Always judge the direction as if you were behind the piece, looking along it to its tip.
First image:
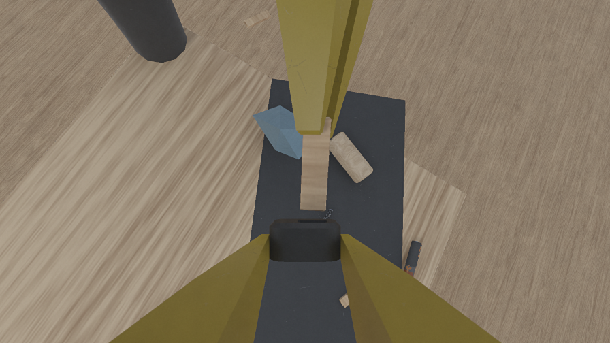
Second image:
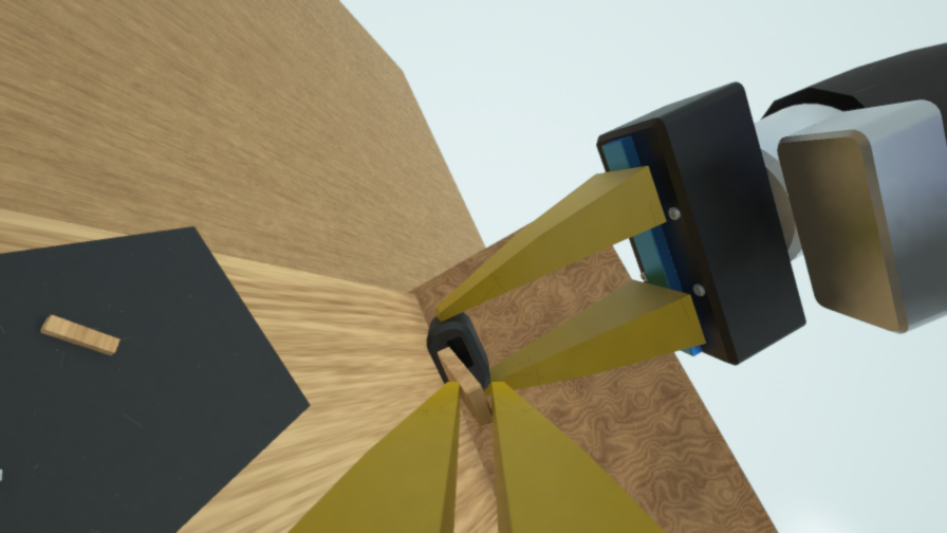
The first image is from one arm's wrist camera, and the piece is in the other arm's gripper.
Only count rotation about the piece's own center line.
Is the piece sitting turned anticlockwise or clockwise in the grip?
Anticlockwise
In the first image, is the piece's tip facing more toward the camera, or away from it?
Away
